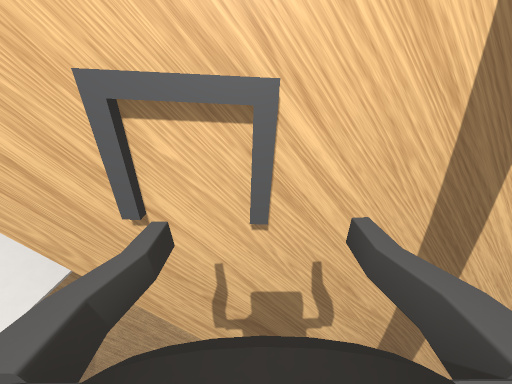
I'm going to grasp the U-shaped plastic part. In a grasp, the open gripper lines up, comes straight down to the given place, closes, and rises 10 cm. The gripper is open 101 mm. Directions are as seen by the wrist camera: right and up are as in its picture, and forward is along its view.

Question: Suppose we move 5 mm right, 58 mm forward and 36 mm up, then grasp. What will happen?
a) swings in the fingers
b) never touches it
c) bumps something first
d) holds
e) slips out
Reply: b

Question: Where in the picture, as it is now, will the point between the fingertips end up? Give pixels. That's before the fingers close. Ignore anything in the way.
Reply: (263, 177)
